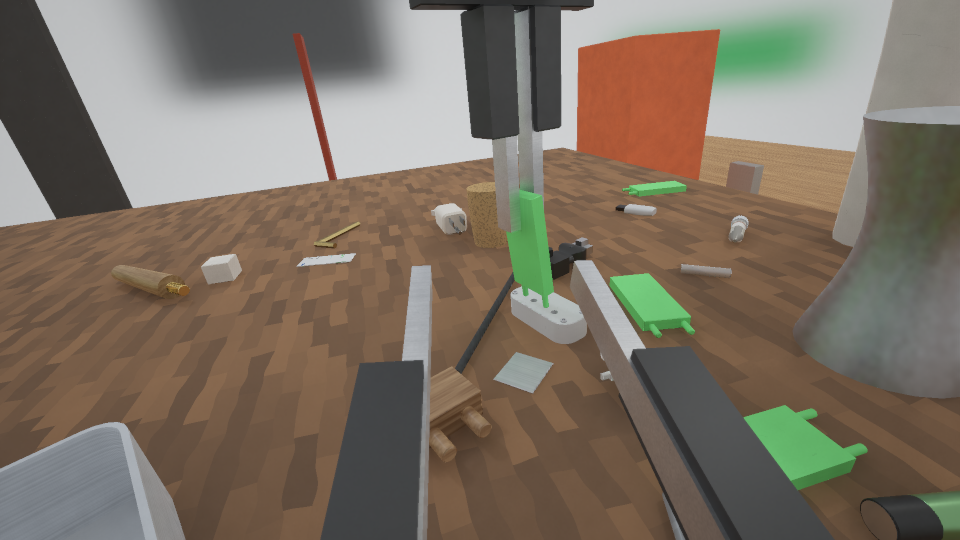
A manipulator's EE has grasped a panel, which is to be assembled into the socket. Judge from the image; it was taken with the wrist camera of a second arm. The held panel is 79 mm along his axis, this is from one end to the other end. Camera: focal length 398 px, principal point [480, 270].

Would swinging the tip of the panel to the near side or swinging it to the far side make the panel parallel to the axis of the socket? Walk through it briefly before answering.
Tip at [535, 300]
50 mm back along its center line: [526, 236]
If it were straight, that would be at [533, 232]
The difference has a component of 2.4 px to the near side
At about 0.55 px/mm, that's 2.4 / 0.55 = 4.4 mm
Its back end leans asin(4.4 / 50) = 5° that way, so its tip points to the far side
Final answer: near side
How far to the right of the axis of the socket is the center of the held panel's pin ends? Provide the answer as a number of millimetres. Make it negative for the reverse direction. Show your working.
Tip at [535, 300], socket at [543, 306]
Gap along the axis ≈ 3.9 mm
Pushed straight in, it lands at [536, 305]
Its miss has a component of 7.8 px left
Scale that way ≈ 1.45 px/mm
Offset = 7.8 / 1.45 = 5.4 mm
Final answer: -5.4
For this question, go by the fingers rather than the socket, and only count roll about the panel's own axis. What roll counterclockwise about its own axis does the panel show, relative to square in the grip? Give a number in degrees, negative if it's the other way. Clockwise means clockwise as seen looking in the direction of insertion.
0
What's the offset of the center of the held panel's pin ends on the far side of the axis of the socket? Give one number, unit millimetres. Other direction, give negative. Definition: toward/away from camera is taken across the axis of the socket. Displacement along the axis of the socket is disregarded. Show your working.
Tip at [535, 300], socket at [543, 306]
Gap along the axis ≈ 3.9 mm
Pushed straight in, it lands at [536, 305]
Its miss has a component of 0.5 px to the far side
Scale that way ≈ 0.74 px/mm
Offset = 0.5 / 0.74 = 0.7 mm
Final answer: +0.7
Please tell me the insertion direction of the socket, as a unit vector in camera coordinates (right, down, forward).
[0.09, 0.90, 0.42]
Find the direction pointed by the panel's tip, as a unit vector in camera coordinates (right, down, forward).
[0.19, 0.85, 0.48]
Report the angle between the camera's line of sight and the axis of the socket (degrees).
59
